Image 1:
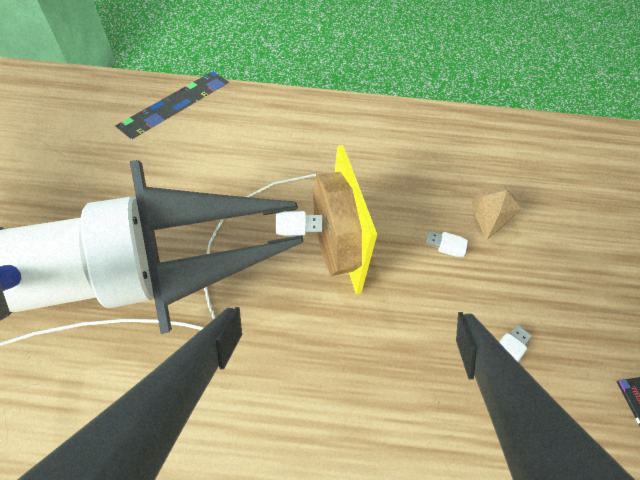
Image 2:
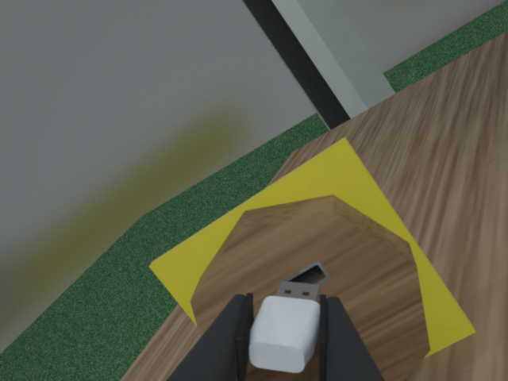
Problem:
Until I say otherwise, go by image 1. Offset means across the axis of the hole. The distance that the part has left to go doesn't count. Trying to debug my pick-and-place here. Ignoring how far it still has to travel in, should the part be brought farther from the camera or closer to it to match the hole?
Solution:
Closer
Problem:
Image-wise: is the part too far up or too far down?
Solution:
Too far up
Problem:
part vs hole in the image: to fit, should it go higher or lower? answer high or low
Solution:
low
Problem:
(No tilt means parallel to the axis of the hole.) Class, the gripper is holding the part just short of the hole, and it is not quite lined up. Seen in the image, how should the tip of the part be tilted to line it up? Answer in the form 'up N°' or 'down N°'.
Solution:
up 9.1°
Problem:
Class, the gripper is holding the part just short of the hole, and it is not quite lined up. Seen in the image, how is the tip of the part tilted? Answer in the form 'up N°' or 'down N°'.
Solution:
down 9.1°
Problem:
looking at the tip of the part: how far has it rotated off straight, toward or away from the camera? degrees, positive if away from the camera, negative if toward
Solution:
-6.3°
